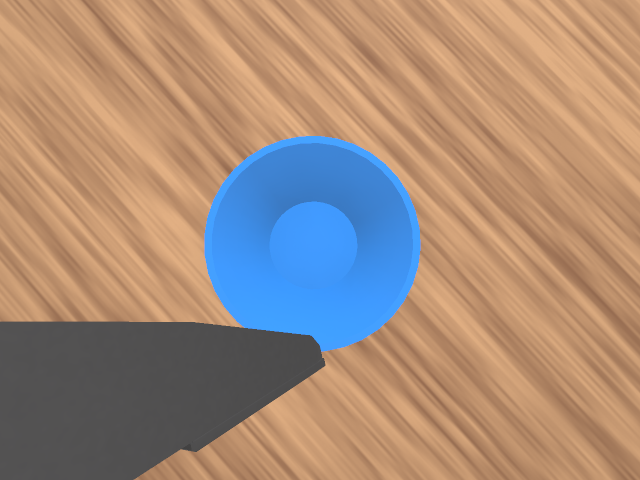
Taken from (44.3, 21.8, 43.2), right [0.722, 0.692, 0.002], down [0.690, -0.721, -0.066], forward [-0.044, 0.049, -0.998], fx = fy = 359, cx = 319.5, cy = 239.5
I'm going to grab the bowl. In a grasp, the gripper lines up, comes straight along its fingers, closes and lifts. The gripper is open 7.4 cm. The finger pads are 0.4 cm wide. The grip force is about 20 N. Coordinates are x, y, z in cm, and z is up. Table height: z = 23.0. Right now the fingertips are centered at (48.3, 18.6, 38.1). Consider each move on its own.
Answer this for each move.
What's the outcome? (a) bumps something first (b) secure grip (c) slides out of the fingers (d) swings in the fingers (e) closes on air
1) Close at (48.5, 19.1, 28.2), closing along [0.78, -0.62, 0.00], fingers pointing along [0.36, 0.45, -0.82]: e
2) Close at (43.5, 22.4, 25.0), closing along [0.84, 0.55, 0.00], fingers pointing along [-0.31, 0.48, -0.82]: a
